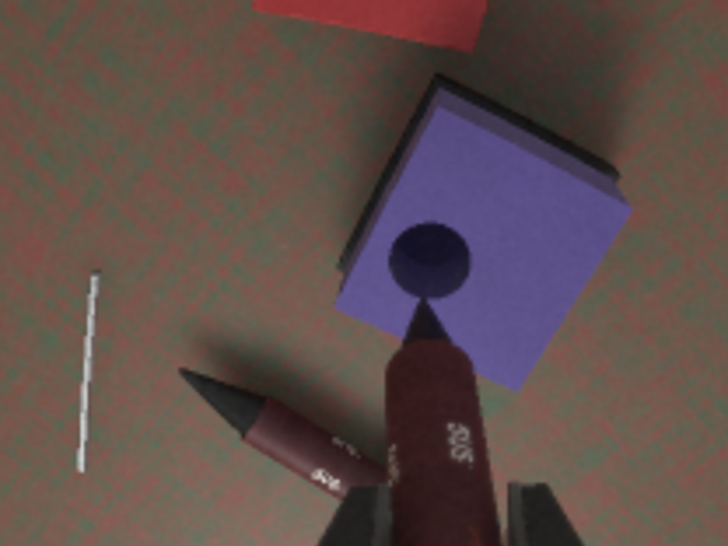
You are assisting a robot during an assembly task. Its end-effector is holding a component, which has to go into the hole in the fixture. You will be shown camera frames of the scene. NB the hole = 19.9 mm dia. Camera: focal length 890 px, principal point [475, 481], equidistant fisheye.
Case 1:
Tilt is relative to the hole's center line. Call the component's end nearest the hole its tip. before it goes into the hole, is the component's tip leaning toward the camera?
yes

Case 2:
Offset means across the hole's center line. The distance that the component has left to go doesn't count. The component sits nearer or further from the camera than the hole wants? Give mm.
Nearer, 1.5 mm.

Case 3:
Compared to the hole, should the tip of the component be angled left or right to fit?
Right.

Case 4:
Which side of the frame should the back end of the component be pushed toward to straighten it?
Left

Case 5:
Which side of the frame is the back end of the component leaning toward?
Right
